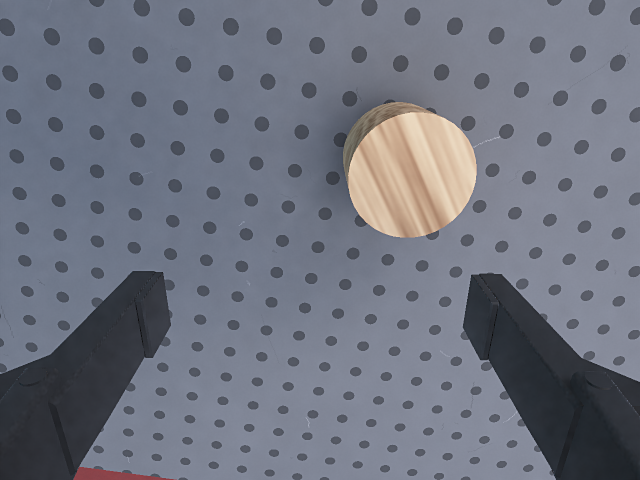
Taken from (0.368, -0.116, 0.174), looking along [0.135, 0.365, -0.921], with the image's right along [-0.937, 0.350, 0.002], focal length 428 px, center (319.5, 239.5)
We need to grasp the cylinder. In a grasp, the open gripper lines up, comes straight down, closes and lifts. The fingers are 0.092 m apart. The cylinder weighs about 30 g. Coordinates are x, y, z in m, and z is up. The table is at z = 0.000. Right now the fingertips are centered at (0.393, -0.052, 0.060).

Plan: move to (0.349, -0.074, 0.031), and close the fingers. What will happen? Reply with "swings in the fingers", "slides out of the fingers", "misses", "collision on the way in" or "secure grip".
secure grip
